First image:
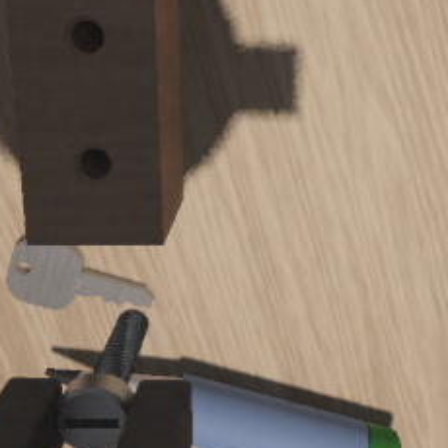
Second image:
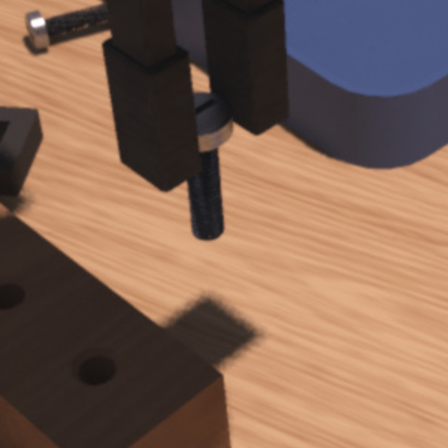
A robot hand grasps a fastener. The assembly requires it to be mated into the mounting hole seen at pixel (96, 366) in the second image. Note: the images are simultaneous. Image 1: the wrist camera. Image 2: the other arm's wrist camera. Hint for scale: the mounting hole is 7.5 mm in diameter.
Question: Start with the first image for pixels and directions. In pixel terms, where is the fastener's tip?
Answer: (133, 322)
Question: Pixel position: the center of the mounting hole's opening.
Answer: (93, 165)
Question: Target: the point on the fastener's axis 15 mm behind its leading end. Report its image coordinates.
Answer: (113, 371)
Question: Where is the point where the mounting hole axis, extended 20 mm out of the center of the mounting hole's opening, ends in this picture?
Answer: (66, 194)
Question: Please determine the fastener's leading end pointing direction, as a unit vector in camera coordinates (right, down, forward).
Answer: [-0.01, -0.24, 0.97]
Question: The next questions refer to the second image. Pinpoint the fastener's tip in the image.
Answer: (208, 230)
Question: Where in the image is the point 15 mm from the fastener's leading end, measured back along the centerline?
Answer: (202, 167)
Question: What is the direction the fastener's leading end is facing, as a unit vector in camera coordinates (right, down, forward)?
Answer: [-0.03, 0.73, 0.68]
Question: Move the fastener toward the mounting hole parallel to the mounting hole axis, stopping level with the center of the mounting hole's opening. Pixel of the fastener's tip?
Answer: (222, 368)
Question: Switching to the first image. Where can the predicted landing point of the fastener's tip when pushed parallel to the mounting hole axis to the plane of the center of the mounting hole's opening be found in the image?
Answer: (167, 240)
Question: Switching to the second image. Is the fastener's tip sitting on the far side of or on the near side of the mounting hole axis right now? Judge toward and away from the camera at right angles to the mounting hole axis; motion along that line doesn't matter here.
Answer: Near side
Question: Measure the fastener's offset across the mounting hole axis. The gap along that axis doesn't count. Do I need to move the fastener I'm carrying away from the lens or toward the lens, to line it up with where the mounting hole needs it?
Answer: I need to move it away from the lens.
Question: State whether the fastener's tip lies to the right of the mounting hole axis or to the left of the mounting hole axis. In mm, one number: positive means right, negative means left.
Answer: 24.1
